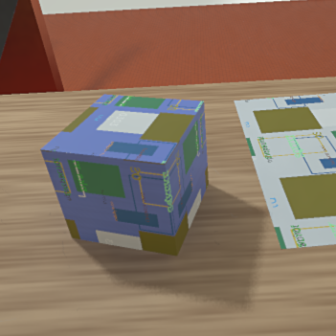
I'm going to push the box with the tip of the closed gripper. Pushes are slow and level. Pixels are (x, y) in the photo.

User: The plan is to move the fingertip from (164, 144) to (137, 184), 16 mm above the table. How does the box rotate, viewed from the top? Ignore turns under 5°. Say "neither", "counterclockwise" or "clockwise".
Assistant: counterclockwise
